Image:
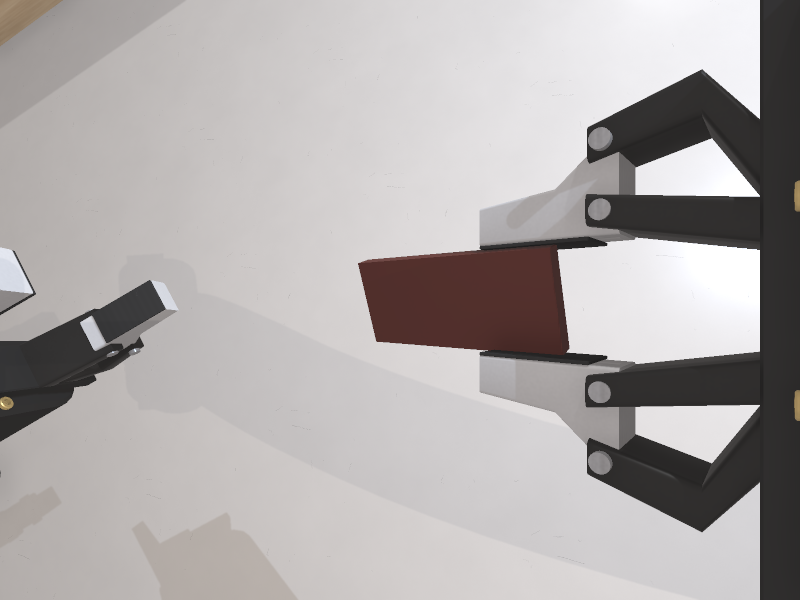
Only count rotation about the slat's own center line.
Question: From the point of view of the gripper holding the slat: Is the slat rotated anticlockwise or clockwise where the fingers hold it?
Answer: Anticlockwise
